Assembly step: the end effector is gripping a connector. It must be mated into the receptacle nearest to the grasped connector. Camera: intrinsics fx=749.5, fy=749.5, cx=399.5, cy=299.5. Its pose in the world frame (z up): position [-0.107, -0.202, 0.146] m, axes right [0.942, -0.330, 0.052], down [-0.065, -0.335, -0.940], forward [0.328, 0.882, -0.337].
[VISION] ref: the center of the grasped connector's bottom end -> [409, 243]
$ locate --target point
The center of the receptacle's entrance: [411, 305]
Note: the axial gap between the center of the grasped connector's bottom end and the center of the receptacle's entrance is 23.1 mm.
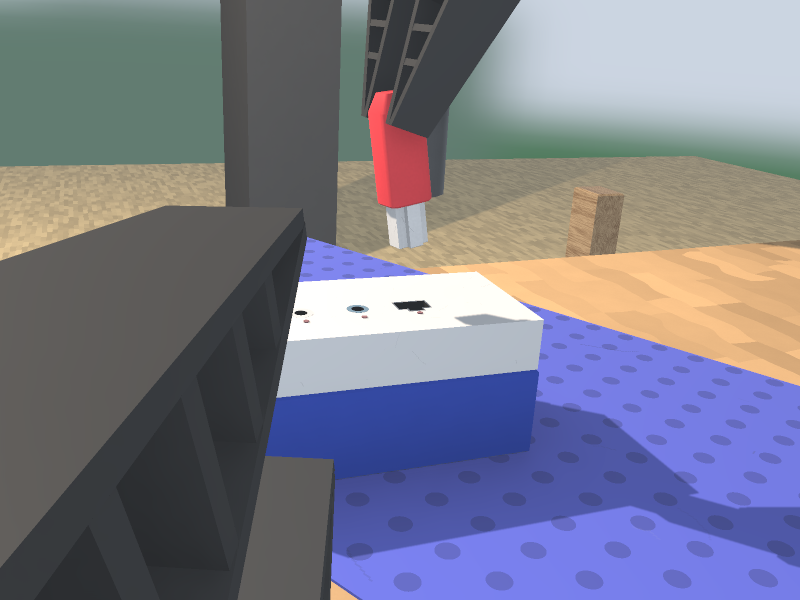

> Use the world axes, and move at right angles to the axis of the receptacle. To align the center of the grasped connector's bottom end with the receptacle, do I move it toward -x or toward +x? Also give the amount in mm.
2.6 mm +x

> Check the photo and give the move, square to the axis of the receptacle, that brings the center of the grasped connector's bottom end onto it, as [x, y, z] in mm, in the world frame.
[2.6, 0.4, 0.0]

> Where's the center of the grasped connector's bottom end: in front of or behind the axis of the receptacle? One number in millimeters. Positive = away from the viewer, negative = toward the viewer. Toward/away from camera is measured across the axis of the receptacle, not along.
-1.3

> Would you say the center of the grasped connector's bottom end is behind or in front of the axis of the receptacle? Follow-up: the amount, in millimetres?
1.3 mm in front

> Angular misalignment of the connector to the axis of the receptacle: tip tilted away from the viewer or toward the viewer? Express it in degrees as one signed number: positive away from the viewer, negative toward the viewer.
+1.8

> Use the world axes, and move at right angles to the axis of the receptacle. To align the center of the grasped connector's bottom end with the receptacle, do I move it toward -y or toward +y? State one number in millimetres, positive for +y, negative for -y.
+0.4

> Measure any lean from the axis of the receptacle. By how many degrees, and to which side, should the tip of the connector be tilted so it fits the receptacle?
8.6° to the left

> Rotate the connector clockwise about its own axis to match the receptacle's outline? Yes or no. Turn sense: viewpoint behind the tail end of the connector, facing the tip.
yes
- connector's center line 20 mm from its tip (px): [403, 187]
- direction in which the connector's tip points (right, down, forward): [0.10, 0.93, 0.36]
